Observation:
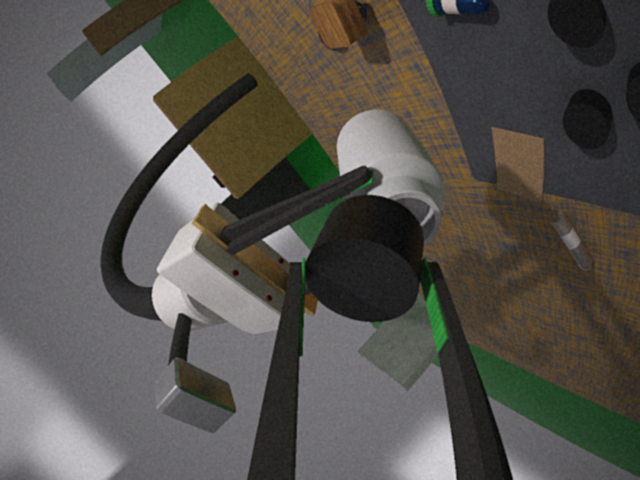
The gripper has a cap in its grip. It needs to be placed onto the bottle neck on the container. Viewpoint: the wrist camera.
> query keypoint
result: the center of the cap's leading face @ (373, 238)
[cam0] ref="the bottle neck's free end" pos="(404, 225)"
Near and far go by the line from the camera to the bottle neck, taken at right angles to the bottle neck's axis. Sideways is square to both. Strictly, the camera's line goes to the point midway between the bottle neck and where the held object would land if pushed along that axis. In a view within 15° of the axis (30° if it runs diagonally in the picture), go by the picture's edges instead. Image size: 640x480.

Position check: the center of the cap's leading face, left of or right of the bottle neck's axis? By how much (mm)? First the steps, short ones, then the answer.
Leading end at (373, 238), bottle neck at (404, 225)
Gap along the axis ≈ 16.8 mm
Pushed straight on, it lands at (369, 216)
Its miss has a component of 31.2 px left
Scale that way ≈ 1.94 px/mm
Offset = 31.2 / 1.94 = 16.1 mm
Final answer: Left, 16.1 mm
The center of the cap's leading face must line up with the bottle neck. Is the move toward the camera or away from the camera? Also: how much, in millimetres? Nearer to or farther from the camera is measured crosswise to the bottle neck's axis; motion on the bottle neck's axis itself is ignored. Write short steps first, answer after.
Leading end at (373, 238), bottle neck at (404, 225)
Gap along the axis ≈ 16.8 mm
Pushed straight on, it lands at (369, 216)
Its miss has a component of 17.3 px toward the camera
Scale that way ≈ 1.53 px/mm
Offset = 17.3 / 1.53 = 11.3 mm
Final answer: Away, 11.3 mm
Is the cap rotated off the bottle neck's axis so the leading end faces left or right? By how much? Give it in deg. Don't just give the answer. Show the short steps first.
Leading end at (373, 238)
30 mm back along its center line: (360, 283)
If it were straight, that would be at (383, 286)
The difference has a component of 21.5 px left
At about 2.5 px/mm, that's 21.5 / 2.5 = 8.6 mm
Its rear end leans asin(8.6 / 30) = 17° that way, so its leading end points right
Final answer: Right, 17°
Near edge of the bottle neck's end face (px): (396, 194)
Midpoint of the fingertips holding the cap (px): (364, 265)
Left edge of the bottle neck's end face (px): (367, 235)
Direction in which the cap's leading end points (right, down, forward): [0.33, -0.61, 0.72]
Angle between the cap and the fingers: 18°
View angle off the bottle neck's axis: 40°
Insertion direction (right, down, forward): [0.02, -0.64, 0.77]
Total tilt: 18°
